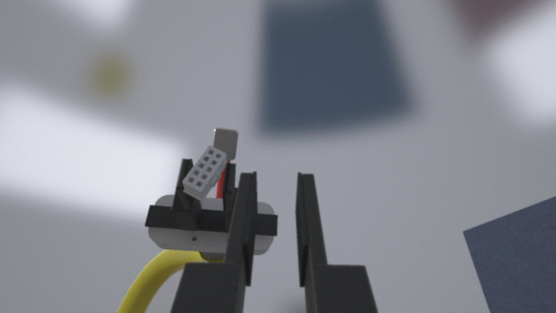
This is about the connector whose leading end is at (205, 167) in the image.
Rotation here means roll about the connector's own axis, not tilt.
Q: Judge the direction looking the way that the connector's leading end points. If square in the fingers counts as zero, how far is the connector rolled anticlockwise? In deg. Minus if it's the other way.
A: 24

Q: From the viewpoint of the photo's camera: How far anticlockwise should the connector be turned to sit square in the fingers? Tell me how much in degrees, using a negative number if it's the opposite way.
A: 24
